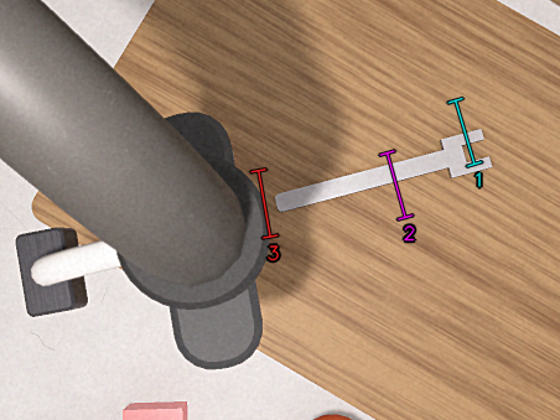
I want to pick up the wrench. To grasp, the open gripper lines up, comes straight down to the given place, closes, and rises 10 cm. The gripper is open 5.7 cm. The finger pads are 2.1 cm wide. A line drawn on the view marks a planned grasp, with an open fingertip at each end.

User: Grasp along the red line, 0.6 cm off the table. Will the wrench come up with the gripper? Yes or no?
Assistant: No
